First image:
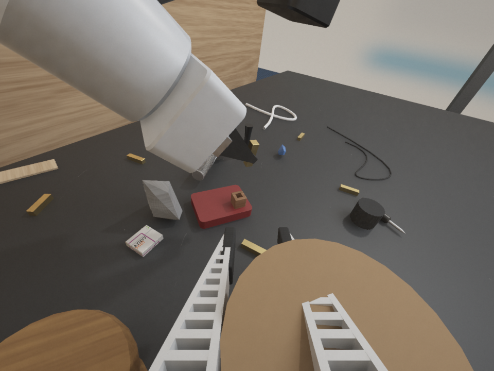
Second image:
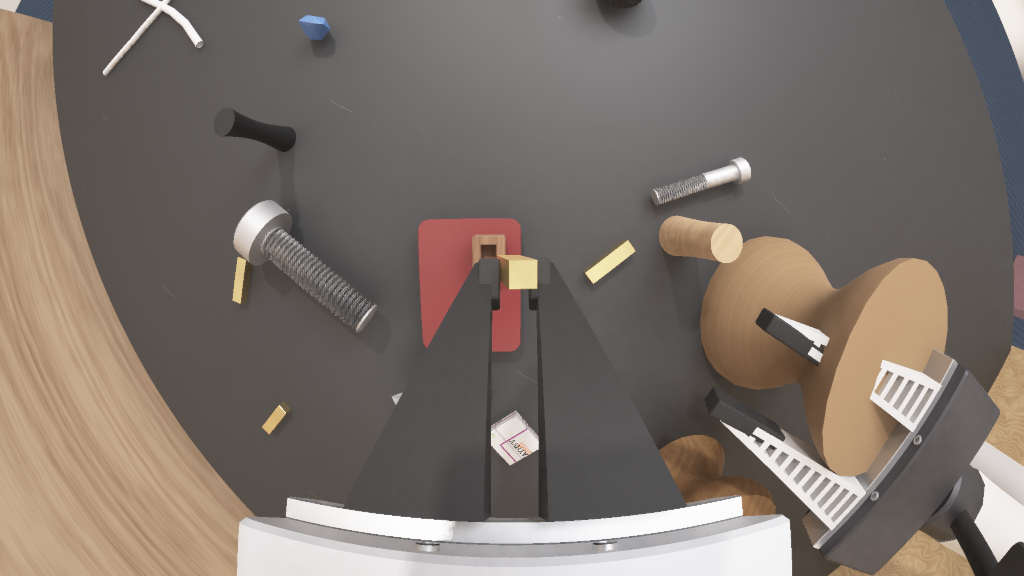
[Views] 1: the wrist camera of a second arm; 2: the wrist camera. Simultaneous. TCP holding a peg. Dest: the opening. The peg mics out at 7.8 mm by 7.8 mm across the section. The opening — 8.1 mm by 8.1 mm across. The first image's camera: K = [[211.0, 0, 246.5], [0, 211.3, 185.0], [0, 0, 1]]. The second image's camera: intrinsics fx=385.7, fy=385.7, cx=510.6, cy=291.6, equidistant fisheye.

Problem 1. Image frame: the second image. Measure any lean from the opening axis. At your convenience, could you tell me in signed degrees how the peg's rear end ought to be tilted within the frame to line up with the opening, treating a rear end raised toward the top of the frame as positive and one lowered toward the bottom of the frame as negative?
-3°
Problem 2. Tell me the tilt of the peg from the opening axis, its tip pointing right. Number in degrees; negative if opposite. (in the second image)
-8
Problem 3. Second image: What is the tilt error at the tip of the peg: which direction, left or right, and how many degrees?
Left, 8°
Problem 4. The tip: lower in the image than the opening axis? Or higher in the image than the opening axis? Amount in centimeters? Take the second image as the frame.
0.05 cm higher
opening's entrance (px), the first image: [239, 195]
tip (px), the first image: [247, 164]
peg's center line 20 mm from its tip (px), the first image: [251, 150]
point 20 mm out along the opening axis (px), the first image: [240, 184]
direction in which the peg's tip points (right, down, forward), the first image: [-0.23, 0.67, 0.70]
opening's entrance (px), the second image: [488, 252]
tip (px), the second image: [508, 266]
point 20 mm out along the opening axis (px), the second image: [485, 256]
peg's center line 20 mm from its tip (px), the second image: [517, 271]
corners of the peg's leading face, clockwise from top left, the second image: [496, 255], [519, 255], [519, 277], [496, 277]
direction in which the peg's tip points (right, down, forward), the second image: [-0.14, -0.14, 0.98]
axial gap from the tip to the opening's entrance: 5.72 cm
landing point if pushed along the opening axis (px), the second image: [508, 251]
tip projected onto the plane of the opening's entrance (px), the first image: [242, 200]
